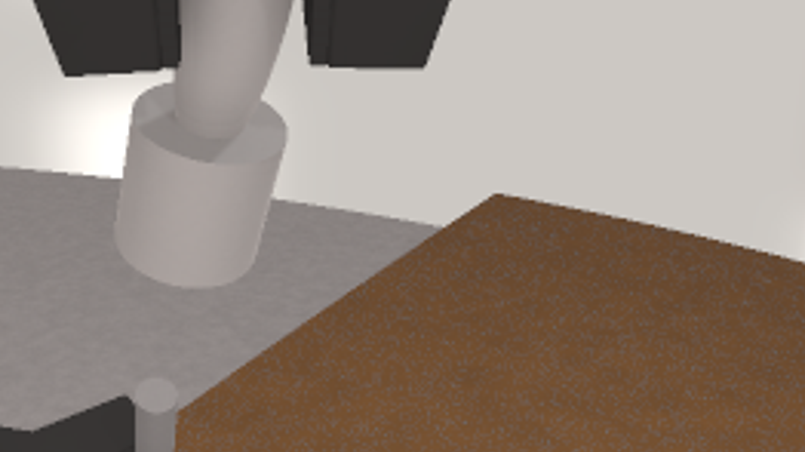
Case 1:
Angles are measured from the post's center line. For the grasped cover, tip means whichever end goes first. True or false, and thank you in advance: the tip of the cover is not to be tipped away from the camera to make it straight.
False
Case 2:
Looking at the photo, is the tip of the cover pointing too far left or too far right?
It's pointing too far left.
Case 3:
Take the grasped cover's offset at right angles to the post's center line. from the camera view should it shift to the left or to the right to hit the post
to the left
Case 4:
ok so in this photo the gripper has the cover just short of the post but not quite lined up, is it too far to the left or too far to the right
too far to the right
